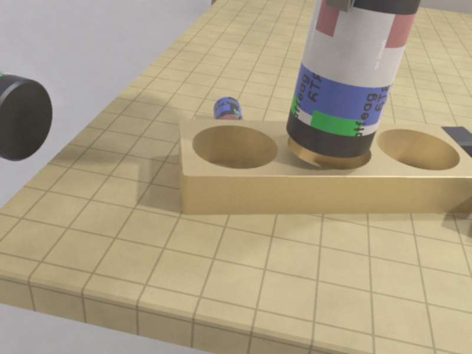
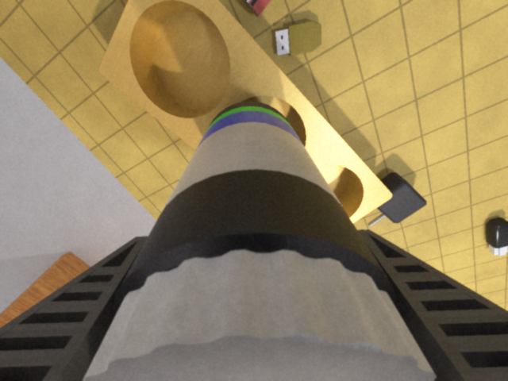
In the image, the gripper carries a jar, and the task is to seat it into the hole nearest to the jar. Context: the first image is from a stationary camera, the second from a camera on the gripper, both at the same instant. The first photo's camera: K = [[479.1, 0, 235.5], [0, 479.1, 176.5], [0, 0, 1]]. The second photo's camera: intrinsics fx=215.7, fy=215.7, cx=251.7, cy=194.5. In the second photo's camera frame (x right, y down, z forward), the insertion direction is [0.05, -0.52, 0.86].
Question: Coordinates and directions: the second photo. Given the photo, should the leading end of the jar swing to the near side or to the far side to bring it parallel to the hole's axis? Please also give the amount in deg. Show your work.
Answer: If it were straight, the jar would be seen about 19° from end-on
It's seen about 21° from end-on
Its tail end leans 21 - 19 = 2° to the far side, so its leading end points to the near side
Answer: Far side, 2°
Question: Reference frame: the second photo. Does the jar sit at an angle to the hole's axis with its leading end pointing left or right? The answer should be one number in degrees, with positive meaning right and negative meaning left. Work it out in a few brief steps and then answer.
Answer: Leading end at [250, 148]
50 mm back along its center line: [251, 183]
If it were straight, that would be at [244, 181]
The difference has a component of 6.6 px right
At about 1.96 px/mm, that's 6.6 / 1.96 = 3.4 mm
Its tail end leans asin(3.4 / 50) = 4° that way, so its leading end points left
Answer: -4
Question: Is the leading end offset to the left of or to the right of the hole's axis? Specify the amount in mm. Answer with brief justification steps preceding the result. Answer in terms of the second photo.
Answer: Leading end at [250, 148], hole at [262, 142]
Gap along the axis ≈ 11.6 mm
Pushed straight in, it lands at [251, 143]
Its miss has a component of 11.6 px left
Scale that way ≈ 1.33 px/mm
Offset = 11.6 / 1.33 = 8.7 mm
Answer: Left, 8.7 mm
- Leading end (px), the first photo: [327, 137]
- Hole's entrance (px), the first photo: [329, 146]
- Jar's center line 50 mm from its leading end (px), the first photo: [345, 73]
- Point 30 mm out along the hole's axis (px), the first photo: [337, 111]
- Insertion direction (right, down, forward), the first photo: [-0.09, 0.83, 0.55]
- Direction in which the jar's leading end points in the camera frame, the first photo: [-0.15, 0.84, 0.52]
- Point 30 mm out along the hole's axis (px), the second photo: [262, 157]
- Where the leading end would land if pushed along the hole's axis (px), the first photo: [324, 151]
